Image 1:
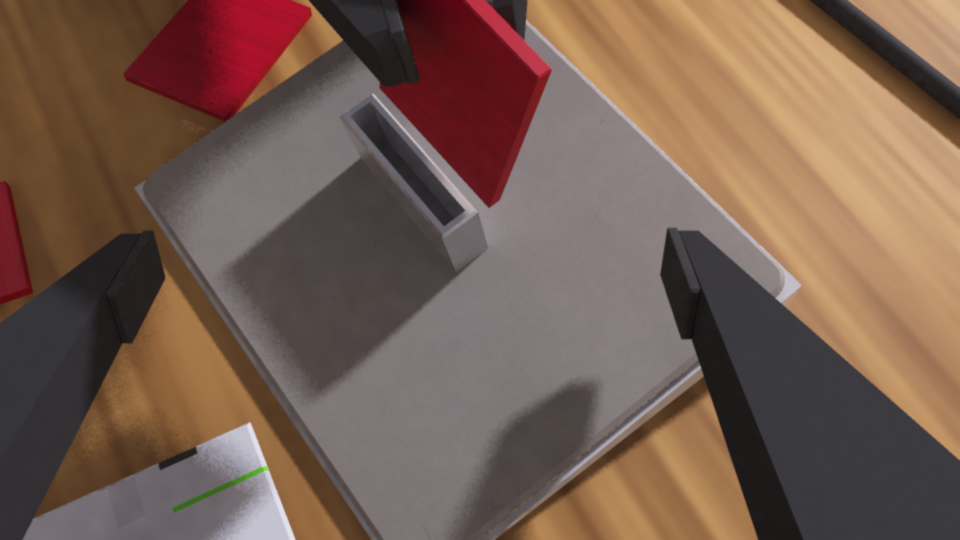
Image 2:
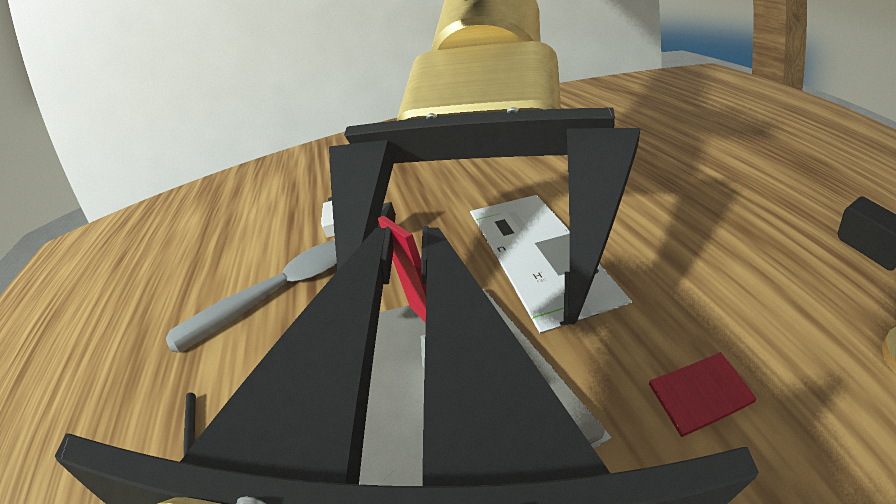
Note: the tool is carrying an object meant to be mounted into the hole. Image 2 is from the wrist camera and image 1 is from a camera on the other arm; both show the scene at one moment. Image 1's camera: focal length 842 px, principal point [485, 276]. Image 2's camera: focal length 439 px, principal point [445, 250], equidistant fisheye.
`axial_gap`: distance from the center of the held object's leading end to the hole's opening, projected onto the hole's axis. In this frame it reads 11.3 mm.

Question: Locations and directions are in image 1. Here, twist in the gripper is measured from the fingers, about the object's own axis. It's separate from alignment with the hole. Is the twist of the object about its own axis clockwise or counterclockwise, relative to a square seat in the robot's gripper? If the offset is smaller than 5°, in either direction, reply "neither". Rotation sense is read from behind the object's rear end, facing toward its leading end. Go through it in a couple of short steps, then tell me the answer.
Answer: Across its leading end, its midline runs from [384, 85] to [494, 204]
Square in the fingers, that would run from [416, 73] to [461, 219]
So it's rolled about 25° counterclockwise
Answer: counterclockwise
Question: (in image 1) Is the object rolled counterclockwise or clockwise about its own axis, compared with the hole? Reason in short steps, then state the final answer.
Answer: Across its leading end, its midline runs from [384, 85] to [494, 204]
Matched to the hole, that would run from [389, 82] to [489, 208]
So it's rolled about 4° counterclockwise
Answer: counterclockwise
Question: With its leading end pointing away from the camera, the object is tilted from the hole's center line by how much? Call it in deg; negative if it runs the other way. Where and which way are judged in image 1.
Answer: +6
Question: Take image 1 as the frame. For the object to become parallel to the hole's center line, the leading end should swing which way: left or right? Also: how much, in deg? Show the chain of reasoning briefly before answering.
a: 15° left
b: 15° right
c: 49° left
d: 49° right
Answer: Leading end at [438, 144]
30 mm back along its center line: [467, 7]
If it were straight, that would be at [391, 3]
The difference has a component of 69.6 px right
At about 9.15 px/mm, that's 69.6 / 9.15 = 7.6 mm
Its rear end leans asin(7.6 / 30) = 15° that way, so its leading end points left
Answer: b
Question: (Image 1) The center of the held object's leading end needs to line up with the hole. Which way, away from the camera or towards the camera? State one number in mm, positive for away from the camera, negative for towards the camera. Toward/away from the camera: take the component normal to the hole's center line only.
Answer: +6.1
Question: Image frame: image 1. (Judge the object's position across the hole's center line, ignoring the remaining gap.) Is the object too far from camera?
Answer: No
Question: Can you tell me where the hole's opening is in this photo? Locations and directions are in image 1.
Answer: [405, 161]
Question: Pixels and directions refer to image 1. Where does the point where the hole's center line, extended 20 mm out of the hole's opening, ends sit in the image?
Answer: [375, 88]
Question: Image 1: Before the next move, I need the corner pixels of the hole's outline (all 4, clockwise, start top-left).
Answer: [349, 116], [370, 101], [465, 210], [443, 226]
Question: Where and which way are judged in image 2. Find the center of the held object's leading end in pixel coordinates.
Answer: [426, 320]
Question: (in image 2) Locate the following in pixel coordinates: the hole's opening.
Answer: [446, 360]
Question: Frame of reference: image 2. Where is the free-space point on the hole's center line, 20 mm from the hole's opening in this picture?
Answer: [446, 308]
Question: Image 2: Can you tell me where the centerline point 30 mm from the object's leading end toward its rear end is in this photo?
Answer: [395, 231]
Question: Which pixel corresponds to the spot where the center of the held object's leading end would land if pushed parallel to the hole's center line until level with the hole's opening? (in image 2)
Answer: [428, 347]
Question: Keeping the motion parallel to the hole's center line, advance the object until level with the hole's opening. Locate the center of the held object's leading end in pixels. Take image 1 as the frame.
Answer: [451, 181]
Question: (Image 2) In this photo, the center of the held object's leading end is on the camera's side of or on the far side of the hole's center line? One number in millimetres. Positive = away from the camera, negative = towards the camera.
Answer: +5.9
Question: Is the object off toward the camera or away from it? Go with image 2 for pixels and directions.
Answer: away
